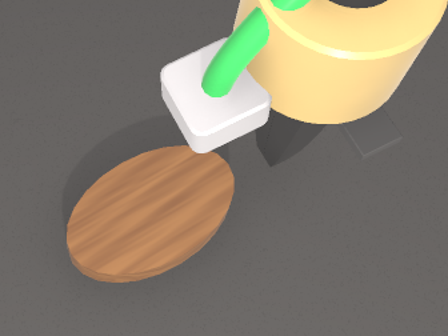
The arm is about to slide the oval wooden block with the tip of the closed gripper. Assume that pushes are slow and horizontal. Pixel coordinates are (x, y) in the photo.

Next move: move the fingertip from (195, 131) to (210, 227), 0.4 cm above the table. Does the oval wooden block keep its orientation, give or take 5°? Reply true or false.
false
